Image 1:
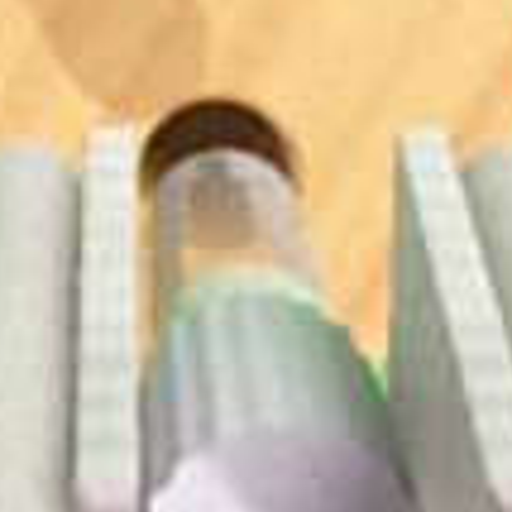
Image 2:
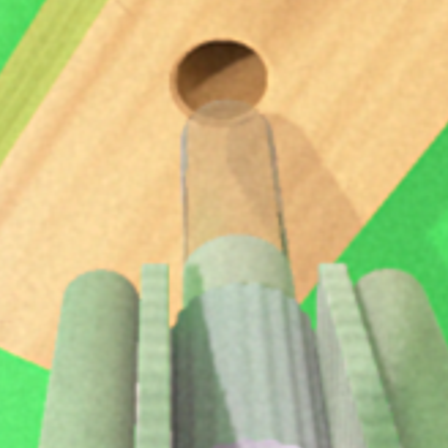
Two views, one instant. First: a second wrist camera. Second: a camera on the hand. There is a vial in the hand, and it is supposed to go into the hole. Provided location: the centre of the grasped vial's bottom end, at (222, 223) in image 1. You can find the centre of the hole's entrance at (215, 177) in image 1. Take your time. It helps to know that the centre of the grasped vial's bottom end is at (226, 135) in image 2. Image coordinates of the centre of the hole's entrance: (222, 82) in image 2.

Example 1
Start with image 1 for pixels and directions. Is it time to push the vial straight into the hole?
Yes. It's lined up and straight, so slide it straight in.
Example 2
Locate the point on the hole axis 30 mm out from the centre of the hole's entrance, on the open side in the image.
(245, 358)
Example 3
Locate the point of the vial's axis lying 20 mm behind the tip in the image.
(244, 352)
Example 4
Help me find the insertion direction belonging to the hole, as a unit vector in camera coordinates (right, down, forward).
[0.00, -0.06, 1.00]
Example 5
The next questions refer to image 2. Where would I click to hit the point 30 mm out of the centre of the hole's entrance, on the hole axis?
(237, 278)
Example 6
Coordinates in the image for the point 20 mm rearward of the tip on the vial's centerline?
(236, 274)
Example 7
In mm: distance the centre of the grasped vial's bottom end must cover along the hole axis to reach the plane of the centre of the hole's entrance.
9.5 mm
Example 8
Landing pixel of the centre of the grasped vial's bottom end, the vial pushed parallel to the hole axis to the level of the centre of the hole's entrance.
(222, 83)
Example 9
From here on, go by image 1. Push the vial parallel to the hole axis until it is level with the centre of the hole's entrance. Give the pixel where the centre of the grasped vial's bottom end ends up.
(214, 176)
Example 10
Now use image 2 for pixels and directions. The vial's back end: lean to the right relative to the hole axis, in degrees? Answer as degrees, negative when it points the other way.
0
